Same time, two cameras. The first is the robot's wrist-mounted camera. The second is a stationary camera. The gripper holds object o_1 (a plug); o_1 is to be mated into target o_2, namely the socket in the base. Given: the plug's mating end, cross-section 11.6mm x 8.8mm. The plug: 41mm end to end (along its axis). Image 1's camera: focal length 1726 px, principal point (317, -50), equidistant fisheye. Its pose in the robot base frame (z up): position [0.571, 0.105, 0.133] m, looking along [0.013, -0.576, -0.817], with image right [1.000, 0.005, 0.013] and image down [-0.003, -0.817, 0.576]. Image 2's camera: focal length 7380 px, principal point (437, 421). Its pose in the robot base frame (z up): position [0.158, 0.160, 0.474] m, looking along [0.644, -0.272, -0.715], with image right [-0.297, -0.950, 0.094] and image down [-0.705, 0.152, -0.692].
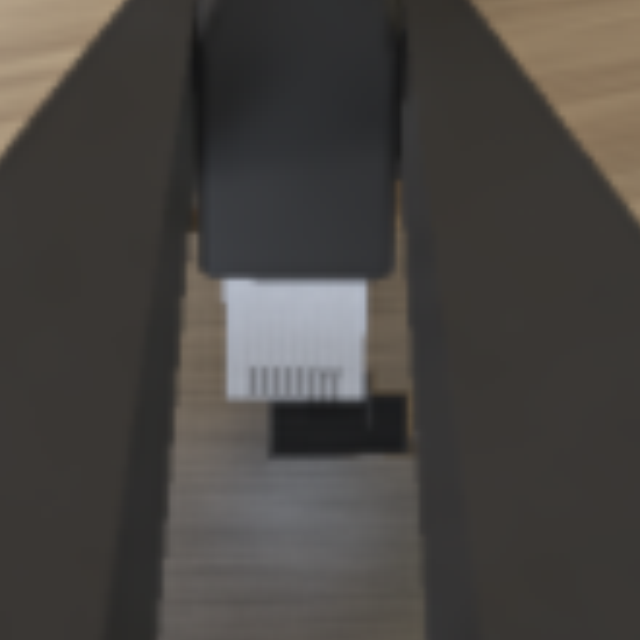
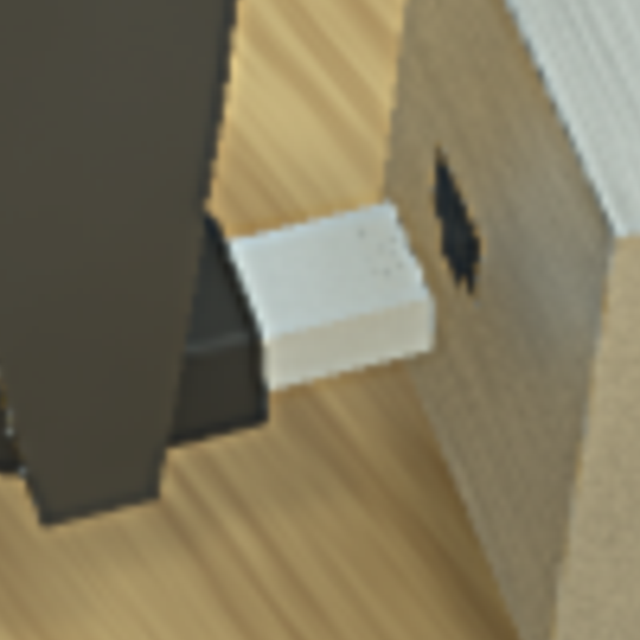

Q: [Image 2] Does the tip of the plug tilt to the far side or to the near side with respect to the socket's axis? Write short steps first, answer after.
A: Tip at (413, 275)
10 mm back along its center line: (300, 303)
If it were straight, that would be at (300, 292)
The difference has a component of 3.4 px to the far side
At about 3.03 px/mm, that's 3.4 / 3.03 = 1.1 mm
Its rear end leans asin(1.1 / 10) = 6° that way, so its tip points to the near side
=> Near side
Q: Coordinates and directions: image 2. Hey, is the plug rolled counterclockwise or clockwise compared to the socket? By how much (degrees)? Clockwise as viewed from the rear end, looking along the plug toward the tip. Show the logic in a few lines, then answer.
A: Across its tip, its midline runs from (394, 227) to (432, 323)
Matched to the socket, that would run from (394, 227) to (432, 322)
So it's rolled about 1° clockwise
=> 1 degree clockwise
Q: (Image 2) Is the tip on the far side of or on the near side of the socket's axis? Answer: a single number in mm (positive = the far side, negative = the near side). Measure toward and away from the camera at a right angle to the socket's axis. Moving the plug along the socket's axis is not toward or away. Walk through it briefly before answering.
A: Image 2: tip at (413, 275), socket at (456, 222)
Image 1: tip at (295, 375), socket at (340, 423)
Let g be the gap along the axis, d the offset away from image 2's camera, and s the offset downward in image 2
s ≈ 3.9 mm
In image 2 it looks 4.3 mm out along the axis: 0.96 g + 0.28 d = 4.3
In image 1 it looks -4.1 mm across the axis (right is positive): 0.66 d - 0.75 s = -4.1
Solving: g = 5.0 mm, d = -1.8 mm
=> -1.8
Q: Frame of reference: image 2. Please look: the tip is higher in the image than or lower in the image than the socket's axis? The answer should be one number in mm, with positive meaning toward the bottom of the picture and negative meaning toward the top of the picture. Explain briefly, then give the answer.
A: Tip at (413, 275), socket at (456, 222)
Gap along the axis ≈ 5.0 mm
Pushed straight in, it lands at (469, 266)
Its miss has a component of 45.5 px toward the bottom of the picture
Scale that way ≈ 11.73 px/mm
Offset = 45.5 / 11.73 = 3.9 mm
=> +3.9
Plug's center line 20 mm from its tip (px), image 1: (297, 189)
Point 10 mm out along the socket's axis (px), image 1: (342, 349)
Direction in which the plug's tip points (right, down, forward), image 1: [-0.02, 0.89, 0.45]
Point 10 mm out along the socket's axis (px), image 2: (344, 239)
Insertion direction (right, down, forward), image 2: [0.95, -0.15, 0.27]
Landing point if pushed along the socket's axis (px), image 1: (295, 411)
